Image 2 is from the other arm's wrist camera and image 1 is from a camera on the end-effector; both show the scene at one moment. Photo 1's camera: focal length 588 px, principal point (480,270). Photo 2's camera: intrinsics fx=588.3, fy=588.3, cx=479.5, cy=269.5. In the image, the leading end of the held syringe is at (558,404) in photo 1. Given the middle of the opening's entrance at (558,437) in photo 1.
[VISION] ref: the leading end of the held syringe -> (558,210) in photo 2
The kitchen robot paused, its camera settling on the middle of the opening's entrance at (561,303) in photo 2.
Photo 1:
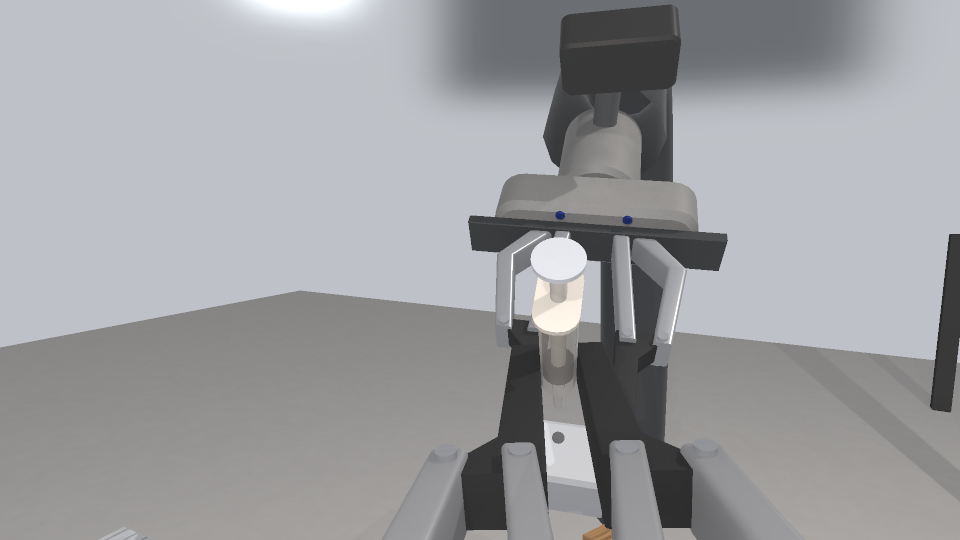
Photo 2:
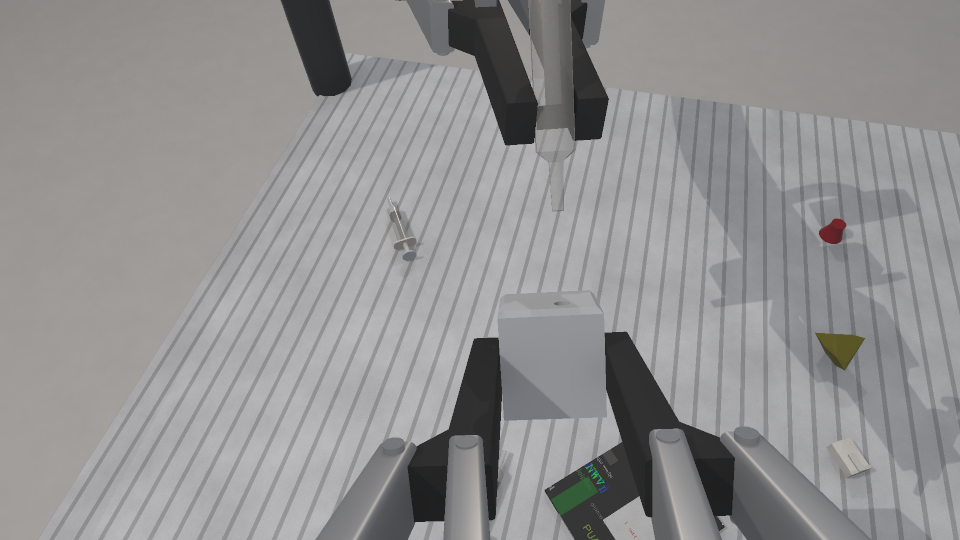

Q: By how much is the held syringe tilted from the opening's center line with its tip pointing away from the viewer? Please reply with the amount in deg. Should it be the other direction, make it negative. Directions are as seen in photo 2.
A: 0
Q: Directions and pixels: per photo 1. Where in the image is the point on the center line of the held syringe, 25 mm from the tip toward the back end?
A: (558,366)
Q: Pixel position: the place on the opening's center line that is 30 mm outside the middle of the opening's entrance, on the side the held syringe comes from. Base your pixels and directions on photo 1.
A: (558,400)
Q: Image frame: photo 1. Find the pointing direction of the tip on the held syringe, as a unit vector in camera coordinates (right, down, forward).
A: [0.10, 0.63, 0.77]
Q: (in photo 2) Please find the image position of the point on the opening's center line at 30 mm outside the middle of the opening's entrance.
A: (557,199)
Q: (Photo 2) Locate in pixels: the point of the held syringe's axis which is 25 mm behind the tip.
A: (554,119)
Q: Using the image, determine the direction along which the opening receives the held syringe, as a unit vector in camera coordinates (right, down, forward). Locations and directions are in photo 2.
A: [0.07, 0.98, 0.20]
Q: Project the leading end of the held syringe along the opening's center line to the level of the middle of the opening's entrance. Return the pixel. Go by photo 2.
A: (561,303)
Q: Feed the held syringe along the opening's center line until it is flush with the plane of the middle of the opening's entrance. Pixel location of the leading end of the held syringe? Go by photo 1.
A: (558,437)
